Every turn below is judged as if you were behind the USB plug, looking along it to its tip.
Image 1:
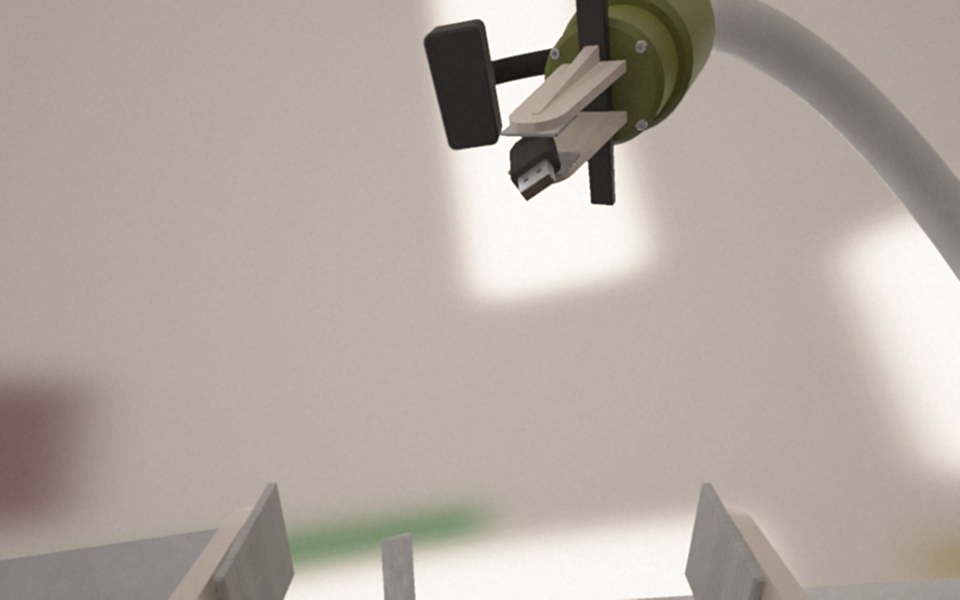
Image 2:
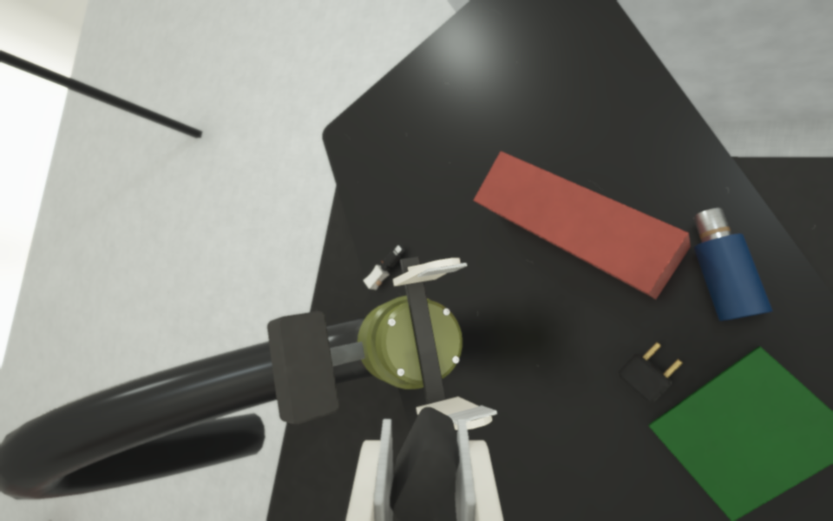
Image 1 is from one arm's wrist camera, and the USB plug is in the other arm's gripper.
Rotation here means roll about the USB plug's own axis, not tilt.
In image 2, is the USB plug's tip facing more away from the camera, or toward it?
away

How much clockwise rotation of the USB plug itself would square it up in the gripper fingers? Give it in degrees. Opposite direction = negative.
-27
